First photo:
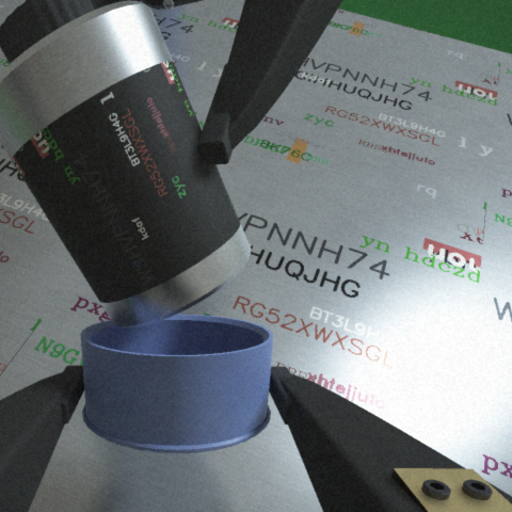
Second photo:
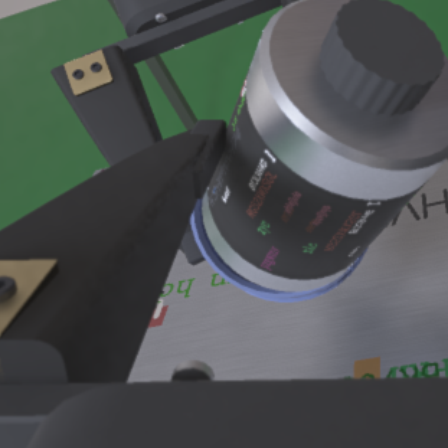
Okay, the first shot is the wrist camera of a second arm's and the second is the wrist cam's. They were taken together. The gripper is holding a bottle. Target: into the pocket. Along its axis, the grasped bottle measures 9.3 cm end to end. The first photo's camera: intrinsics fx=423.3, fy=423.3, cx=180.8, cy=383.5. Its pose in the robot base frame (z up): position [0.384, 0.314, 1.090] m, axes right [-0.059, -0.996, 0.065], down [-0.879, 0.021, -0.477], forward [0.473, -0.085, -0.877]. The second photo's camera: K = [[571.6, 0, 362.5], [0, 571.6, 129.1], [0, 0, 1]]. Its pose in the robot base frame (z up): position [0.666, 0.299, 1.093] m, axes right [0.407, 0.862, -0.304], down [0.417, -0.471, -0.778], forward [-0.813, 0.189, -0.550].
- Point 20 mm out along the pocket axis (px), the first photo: [177, 278]
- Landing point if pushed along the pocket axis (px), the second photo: [288, 220]
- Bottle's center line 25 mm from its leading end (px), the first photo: [150, 227]
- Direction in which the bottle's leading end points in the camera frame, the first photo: [0.45, 0.77, 0.44]
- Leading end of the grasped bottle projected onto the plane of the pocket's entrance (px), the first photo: [180, 326]
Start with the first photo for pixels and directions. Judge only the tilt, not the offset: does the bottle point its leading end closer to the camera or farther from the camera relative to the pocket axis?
Farther
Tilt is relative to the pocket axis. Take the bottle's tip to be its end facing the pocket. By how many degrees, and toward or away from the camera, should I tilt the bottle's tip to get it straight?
10 degrees, toward the camera.
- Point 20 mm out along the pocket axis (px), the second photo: [279, 191]
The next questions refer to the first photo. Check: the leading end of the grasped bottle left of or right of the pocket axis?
Right
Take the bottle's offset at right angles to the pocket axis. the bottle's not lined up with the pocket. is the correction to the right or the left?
to the left
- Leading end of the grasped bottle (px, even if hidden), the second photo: [285, 214]
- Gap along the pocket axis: 15.9 mm
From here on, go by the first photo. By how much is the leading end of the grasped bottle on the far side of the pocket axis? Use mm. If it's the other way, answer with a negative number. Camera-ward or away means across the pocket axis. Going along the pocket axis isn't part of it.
+7.9
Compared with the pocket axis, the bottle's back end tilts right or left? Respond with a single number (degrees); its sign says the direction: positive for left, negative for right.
+27
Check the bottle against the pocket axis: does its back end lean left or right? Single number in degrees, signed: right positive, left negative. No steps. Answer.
-27
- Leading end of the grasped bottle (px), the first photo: [181, 287]
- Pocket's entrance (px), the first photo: [177, 330]
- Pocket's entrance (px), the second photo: [283, 201]
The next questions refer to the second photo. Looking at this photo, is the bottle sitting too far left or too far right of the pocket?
It's sitting too far right.
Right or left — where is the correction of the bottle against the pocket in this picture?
Left
